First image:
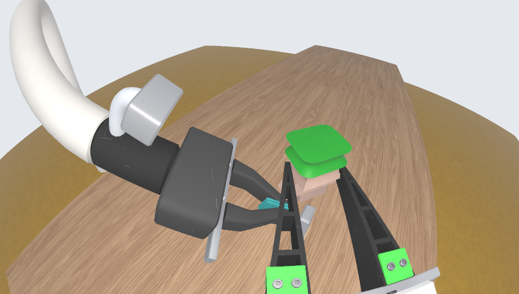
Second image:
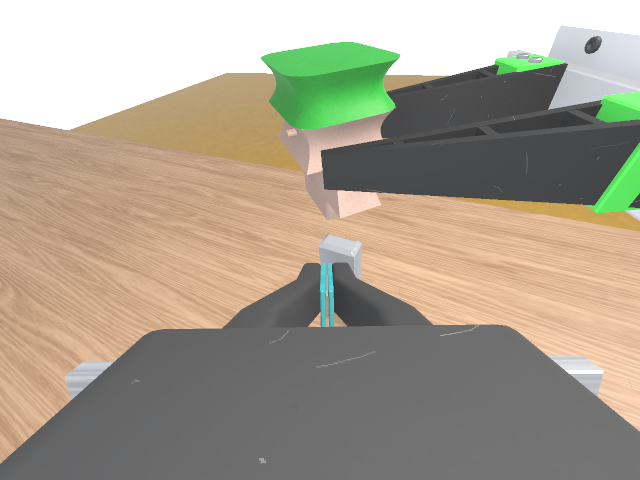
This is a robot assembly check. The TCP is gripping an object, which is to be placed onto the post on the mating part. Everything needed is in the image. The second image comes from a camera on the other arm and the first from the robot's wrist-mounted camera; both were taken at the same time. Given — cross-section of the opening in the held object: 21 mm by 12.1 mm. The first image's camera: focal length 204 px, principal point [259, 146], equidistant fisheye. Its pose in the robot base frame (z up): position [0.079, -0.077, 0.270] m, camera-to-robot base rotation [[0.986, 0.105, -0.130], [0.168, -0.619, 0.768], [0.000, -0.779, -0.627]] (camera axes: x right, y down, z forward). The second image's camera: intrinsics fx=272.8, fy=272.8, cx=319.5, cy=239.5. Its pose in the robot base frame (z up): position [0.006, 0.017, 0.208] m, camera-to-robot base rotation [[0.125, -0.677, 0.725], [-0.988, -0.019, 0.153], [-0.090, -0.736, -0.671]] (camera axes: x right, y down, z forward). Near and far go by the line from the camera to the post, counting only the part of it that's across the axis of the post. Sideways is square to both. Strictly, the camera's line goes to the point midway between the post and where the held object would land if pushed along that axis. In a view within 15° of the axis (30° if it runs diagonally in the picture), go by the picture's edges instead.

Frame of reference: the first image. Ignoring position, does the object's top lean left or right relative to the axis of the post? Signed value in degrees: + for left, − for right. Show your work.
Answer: Lower end at [308, 190]
50 mm back along its center line: [319, 141]
If it were straight, that would be at [320, 141]
The difference has a component of 1.4 px left
At about 1.55 px/mm, that's 1.4 / 1.55 = 0.9 mm
Its top leans asin(0.9 / 50) = 1° that way, so its lower end points right
Final answer: 1
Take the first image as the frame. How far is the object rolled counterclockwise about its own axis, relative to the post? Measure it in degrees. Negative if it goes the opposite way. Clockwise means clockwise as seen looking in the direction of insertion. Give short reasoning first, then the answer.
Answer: Across its lower end, its midline runs from [294, 195] to [320, 186]
Matched to the post, that would run from [302, 201] to [313, 180]
So it's rolled about 41° clockwise
Final answer: -41
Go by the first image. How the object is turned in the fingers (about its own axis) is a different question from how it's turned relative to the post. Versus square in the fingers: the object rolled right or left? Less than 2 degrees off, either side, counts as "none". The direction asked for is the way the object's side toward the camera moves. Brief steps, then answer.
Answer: Across its lower end, its midline runs from [294, 195] to [320, 186]
Square in the fingers, that would run from [293, 191] to [322, 190]
So it's rolled about 19° right
Final answer: right
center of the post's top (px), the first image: [307, 212]
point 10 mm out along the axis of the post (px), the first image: [309, 206]
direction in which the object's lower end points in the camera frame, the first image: [0.02, 0.77, 0.64]
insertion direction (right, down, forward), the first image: [0.00, 0.78, 0.63]
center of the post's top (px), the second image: [339, 242]
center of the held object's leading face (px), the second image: [332, 199]
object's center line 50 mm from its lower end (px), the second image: [325, 56]
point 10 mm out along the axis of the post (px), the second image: [339, 226]
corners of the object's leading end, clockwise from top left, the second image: [305, 189], [337, 180], [363, 209], [327, 221]
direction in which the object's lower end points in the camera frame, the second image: [0.08, 0.72, 0.69]
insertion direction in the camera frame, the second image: [0.09, 0.74, 0.67]
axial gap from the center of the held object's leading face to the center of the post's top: 28.9 mm
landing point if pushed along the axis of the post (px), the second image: [336, 248]
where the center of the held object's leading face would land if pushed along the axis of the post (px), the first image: [302, 210]
